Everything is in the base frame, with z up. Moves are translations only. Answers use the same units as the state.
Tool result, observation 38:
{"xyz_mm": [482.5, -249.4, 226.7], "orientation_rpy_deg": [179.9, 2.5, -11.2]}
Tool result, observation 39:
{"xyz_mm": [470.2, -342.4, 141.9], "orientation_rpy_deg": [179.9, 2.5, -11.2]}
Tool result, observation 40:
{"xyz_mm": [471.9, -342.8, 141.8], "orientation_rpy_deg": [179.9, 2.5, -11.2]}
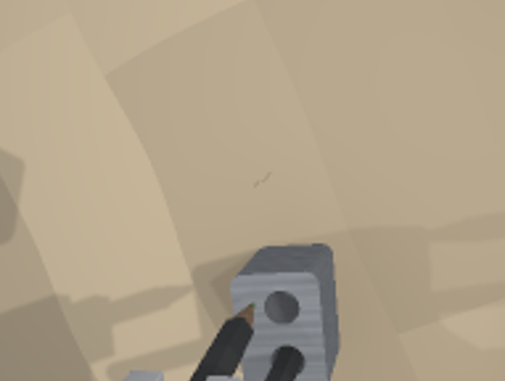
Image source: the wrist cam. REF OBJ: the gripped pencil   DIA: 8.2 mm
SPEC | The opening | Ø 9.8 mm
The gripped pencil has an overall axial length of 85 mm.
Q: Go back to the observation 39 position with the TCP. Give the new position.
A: [470.2, -342.4, 141.9]

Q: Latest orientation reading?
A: [179.9, 2.5, -11.2]
